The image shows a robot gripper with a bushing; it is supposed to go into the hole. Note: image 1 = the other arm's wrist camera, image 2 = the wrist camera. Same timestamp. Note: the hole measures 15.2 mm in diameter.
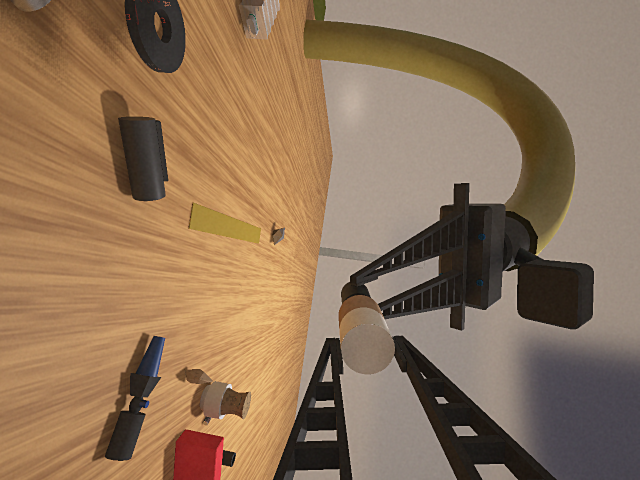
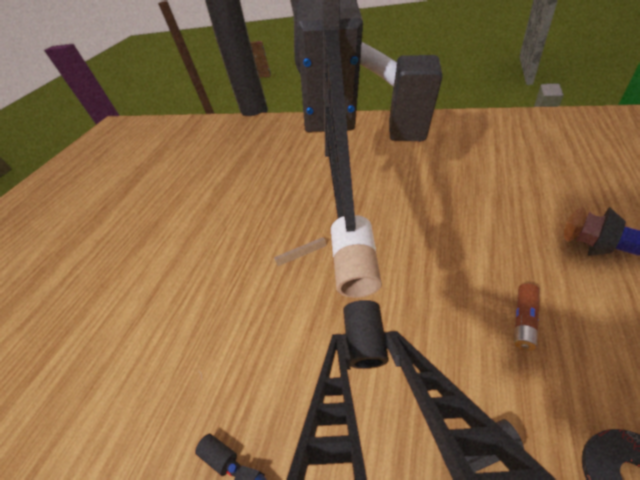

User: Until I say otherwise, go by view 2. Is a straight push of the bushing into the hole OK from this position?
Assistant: Yes. It's lined up and straight, so slide it straight in.
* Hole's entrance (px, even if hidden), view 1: (359, 315)
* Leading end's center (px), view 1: (358, 308)
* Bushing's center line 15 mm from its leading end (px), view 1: (355, 297)
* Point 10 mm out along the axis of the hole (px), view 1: (357, 307)
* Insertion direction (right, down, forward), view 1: [-0.03, 0.15, -0.99]
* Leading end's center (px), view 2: (361, 308)
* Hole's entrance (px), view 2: (359, 287)
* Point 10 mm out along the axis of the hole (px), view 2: (362, 310)
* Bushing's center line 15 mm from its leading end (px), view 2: (366, 346)
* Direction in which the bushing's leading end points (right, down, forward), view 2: [-0.05, -0.79, 0.61]
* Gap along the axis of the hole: 9.2 mm
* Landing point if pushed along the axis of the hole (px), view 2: (358, 287)
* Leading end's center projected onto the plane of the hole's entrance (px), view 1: (359, 315)
